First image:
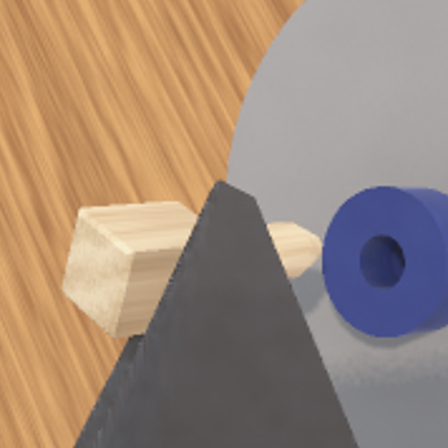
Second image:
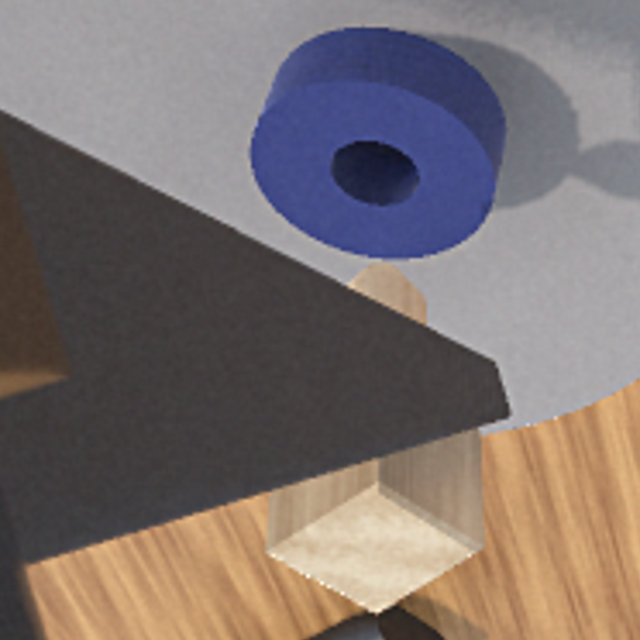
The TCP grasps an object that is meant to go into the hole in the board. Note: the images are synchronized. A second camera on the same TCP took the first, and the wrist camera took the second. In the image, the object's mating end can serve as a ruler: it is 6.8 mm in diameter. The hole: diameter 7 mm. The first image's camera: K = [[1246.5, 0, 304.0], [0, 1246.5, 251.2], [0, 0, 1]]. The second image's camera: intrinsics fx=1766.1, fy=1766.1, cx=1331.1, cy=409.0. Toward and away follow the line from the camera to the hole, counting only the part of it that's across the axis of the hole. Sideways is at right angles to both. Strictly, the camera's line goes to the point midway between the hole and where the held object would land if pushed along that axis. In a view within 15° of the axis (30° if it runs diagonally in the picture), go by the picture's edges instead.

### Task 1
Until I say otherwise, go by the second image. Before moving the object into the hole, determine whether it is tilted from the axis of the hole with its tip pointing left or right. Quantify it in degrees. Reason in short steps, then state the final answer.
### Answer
Tip at (381, 276)
30 mm back along its center line: (378, 531)
If it were straight, that would be at (311, 533)
The difference has a component of 63.9 px right
At about 15.24 px/mm, that's 63.9 / 15.24 = 4.2 mm
Its tail end leans asin(4.2 / 30) = 8° that way, so its tip points left
Answer: 8° left
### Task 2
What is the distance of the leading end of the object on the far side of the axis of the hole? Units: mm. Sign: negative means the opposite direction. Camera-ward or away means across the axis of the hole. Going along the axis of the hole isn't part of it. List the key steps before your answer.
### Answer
The second image: tip at (381, 276), hole at (375, 173)
The first image: tip at (313, 247), hole at (381, 262)
Let g be the gap along the axis, d the offset away from the second image's camera, and s the offset to the right in the second image
s ≈ 2.7 mm
In the second image it looks 8.3 mm out along the axis: 0.61 g + 0.79 d - 0.01 s = 8.3
In the first image it looks -2.3 mm across the axis (down is positive): -1.0 d + 0.07 s = -2.3
Solving: g = 10.4 mm, d = 2.5 mm
Answer: 2.5
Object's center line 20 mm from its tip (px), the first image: (185, 262)
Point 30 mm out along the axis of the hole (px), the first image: (225, 271)
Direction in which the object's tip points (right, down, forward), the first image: [0.71, -0.09, 0.70]
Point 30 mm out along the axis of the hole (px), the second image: (306, 404)
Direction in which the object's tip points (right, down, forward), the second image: [-0.34, -0.68, 0.65]
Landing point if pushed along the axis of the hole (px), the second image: (401, 204)
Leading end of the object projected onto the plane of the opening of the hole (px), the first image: (362, 245)
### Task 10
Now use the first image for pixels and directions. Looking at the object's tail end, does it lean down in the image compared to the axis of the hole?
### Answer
Yes
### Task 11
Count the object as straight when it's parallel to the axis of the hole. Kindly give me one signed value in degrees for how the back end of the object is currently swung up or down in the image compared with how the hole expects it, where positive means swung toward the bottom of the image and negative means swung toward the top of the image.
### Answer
+3°
